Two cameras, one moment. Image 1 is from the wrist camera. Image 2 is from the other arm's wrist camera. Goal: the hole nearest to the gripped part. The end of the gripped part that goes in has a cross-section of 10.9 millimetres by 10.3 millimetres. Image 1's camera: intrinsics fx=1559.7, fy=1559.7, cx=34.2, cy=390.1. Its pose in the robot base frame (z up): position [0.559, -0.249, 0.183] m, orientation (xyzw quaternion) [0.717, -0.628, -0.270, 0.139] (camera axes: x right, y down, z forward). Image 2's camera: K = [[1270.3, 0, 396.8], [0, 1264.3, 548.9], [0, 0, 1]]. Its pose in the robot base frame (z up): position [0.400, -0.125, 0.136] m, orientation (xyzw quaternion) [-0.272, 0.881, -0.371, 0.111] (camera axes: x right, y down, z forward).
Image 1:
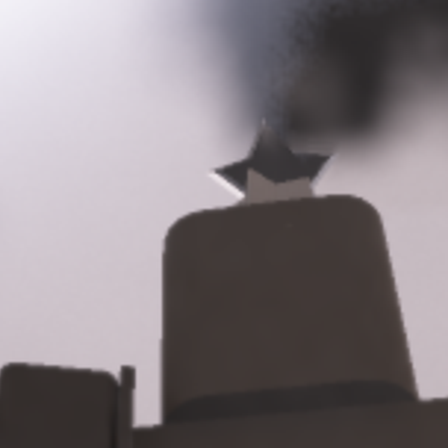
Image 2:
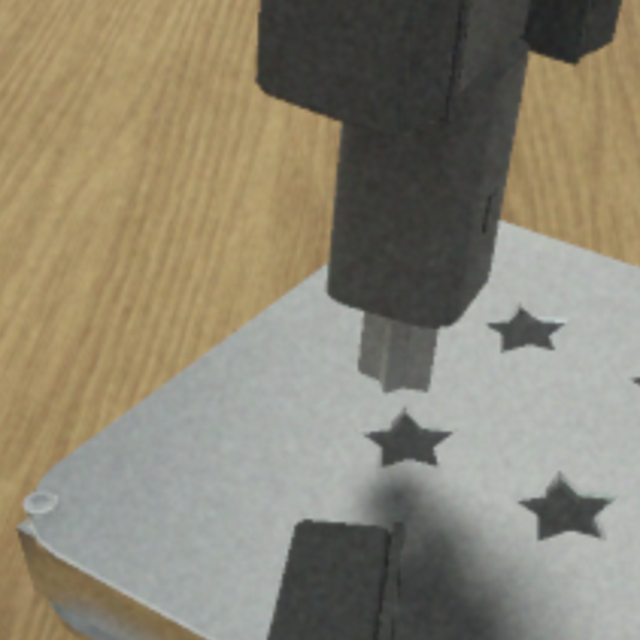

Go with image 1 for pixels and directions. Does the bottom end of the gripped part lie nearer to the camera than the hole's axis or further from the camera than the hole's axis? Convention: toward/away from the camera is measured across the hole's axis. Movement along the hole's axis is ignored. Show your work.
Image 1: tip at [269, 207], hole at [274, 183]
Image 2: tip at [396, 377], hole at [408, 439]
Let g be the gap along the axis, d the offset away from image 1's camera, and s the offset to the right in image 1
s ≈ 0.0 mm
In image 1 it looks 2.7 mm out along the axis: 0.43 g + 0.9 d = 2.7
In image 2 it looks 8.9 mm out along the axis: 0.77 g - 0.36 d + 0.52 s = 8.9
Solving: g = 10.6 mm, d = -2.1 mm
Answer: nearer

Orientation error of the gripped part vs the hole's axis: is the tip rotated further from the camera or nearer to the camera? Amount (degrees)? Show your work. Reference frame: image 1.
If it were straight, the gripped part would be seen about 27° from end-on
It's seen about 30° from end-on
Its back end leans 30 - 27 = 3° further from the camera, so its tip points nearer to the camera
Answer: nearer, 3 degrees

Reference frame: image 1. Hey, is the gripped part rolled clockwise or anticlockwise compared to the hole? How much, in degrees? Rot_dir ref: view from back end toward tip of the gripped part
anticlockwise, 14 degrees
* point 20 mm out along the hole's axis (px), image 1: [258, 265]
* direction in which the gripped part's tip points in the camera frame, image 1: [0.07, -0.59, 0.80]
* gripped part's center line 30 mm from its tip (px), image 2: [424, 175]
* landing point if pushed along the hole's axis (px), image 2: [396, 434]
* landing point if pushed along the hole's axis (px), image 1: [277, 167]
